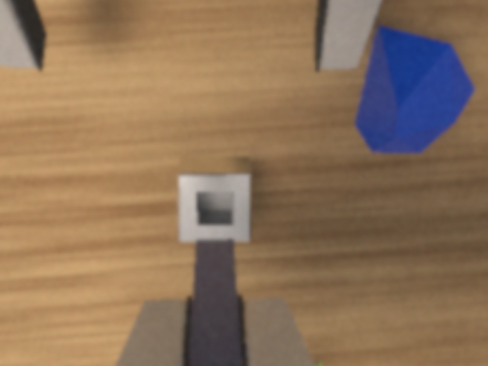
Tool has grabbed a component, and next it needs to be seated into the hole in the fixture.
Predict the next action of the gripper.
It's lined up and straight, so slide it straight in.
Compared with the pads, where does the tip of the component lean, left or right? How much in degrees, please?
0°
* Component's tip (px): [214, 256]
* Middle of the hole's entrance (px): [214, 208]
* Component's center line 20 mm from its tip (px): [215, 295]
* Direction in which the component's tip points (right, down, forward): [-0.07, -0.29, 0.95]
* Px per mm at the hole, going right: 4.3
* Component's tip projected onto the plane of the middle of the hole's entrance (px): [214, 208]
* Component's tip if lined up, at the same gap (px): [214, 256]
